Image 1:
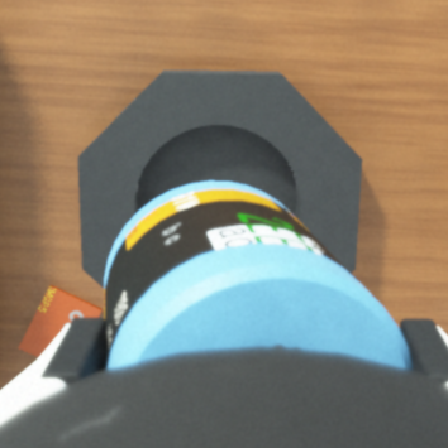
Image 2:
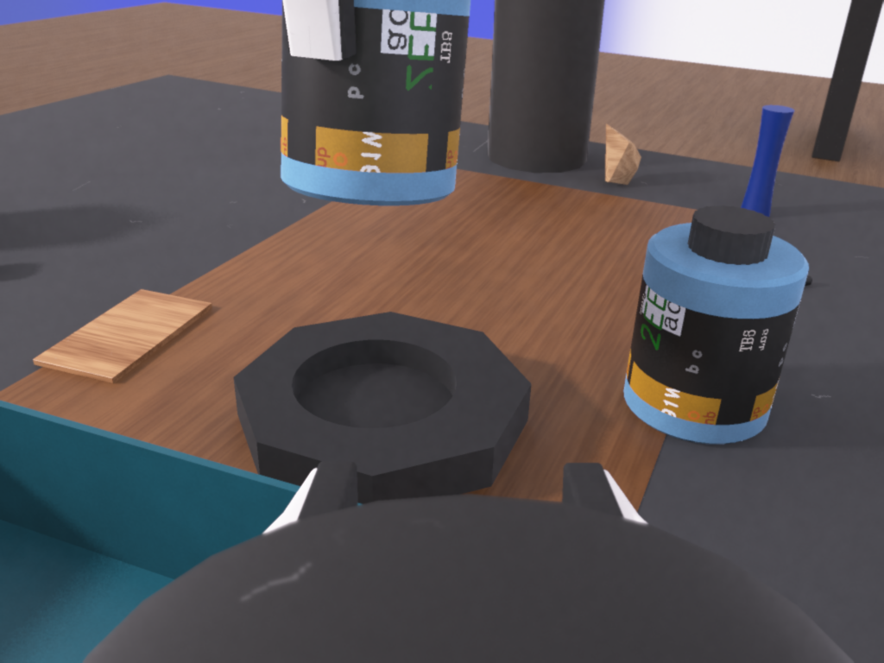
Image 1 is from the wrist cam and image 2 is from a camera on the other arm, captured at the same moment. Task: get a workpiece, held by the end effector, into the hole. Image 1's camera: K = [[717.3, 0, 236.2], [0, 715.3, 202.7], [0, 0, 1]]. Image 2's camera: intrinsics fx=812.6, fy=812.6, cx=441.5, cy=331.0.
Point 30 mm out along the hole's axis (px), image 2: [373, 312]
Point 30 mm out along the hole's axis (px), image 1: [219, 229]
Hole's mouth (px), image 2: [374, 380]

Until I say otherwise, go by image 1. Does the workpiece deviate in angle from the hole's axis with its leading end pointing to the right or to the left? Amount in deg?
8° left

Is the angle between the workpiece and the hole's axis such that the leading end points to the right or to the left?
Left

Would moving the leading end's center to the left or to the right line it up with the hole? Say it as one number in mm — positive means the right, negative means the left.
3.3

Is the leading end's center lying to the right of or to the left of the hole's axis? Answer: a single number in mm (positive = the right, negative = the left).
-3.3
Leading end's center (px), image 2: [368, 186]
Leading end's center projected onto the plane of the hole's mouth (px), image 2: [371, 384]

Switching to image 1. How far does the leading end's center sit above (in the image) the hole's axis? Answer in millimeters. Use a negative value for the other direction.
-0.3

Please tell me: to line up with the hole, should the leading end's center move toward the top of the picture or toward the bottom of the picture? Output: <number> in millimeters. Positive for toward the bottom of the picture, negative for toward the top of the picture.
-0.3
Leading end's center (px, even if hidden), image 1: [211, 282]
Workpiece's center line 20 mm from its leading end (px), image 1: [223, 310]
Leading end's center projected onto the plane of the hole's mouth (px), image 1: [209, 208]

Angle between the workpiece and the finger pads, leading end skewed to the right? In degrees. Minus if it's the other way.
-11
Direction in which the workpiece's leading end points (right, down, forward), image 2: [-0.08, 0.93, 0.37]
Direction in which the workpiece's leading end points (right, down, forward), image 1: [-0.18, -0.25, 0.95]
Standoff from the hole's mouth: 80.4 mm
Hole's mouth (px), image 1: [218, 207]
